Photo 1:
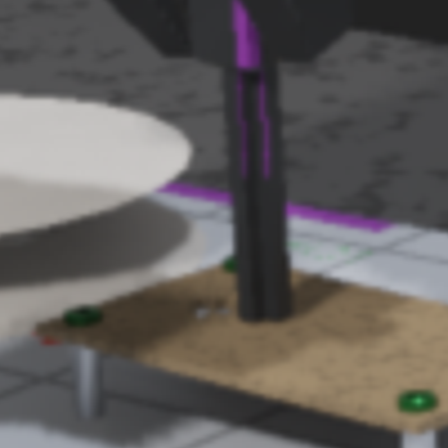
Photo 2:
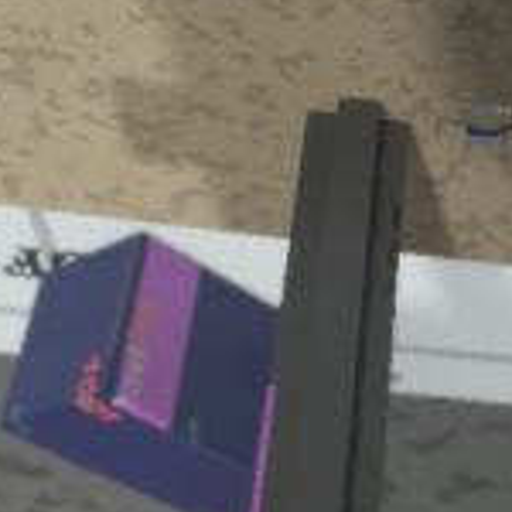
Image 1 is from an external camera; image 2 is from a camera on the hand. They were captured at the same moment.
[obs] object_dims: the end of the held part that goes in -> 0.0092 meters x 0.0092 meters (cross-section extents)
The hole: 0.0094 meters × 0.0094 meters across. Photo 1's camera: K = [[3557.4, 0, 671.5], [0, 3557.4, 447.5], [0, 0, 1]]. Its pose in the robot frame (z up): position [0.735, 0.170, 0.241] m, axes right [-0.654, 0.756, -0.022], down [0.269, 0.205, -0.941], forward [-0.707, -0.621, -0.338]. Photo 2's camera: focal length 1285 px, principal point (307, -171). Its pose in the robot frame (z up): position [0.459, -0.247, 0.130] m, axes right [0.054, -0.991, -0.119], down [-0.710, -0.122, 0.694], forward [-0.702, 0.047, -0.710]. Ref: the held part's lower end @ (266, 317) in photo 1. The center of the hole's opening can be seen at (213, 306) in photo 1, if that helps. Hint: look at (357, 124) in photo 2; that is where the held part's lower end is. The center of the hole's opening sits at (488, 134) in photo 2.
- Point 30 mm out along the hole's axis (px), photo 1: (201, 132)
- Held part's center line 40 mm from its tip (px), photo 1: (251, 80)
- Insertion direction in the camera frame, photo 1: [0.02, 0.94, 0.34]
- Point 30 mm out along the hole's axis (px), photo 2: (480, 486)
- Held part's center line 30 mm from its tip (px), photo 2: (320, 469)
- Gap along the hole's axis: 0.1 mm
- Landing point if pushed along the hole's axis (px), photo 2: (357, 122)
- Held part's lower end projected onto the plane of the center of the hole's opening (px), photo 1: (266, 318)
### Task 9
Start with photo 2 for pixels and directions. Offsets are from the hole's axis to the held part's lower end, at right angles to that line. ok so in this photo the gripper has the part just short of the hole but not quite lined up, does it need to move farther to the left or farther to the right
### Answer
farther to the right
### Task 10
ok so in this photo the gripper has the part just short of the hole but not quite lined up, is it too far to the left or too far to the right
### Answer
too far to the left
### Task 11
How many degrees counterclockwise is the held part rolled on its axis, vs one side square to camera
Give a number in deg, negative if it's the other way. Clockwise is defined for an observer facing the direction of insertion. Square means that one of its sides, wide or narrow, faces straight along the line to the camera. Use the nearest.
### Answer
0.8
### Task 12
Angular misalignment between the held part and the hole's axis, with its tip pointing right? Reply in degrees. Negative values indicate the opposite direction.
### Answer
0.0
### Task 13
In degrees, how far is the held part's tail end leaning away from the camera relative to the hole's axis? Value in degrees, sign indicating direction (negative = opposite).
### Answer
0.0
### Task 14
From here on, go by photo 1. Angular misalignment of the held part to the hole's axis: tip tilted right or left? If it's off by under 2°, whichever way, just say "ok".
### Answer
ok
